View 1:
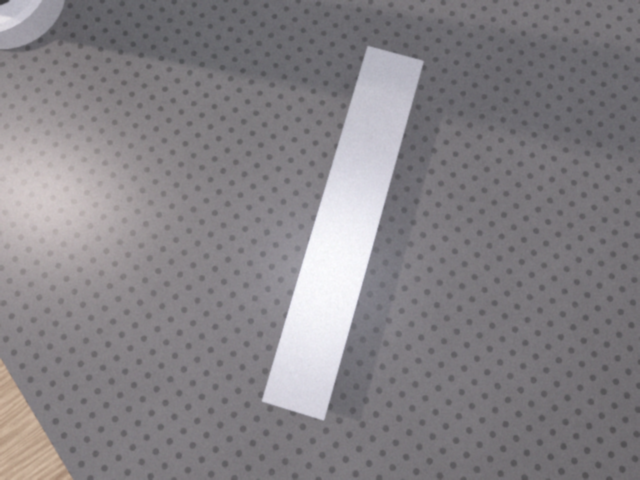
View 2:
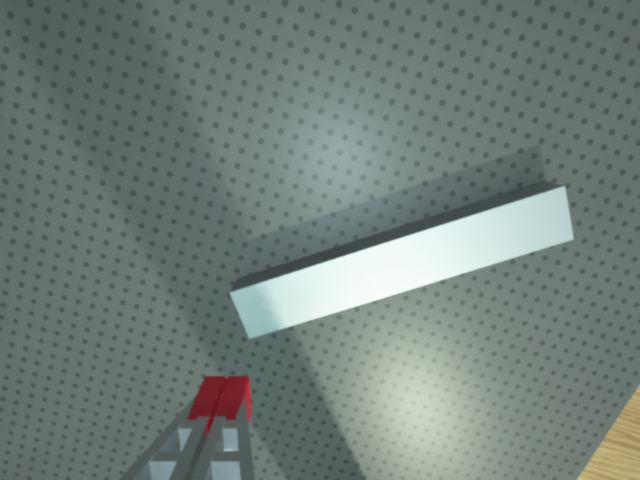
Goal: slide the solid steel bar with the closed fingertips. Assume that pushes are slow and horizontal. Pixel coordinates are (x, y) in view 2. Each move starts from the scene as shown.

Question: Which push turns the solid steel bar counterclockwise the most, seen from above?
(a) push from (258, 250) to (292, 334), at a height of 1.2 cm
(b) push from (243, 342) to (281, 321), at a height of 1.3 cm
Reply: (a)

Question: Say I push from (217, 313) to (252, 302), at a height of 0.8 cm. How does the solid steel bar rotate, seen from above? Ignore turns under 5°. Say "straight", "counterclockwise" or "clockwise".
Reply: straight

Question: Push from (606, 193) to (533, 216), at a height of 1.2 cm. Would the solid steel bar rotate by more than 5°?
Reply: No.
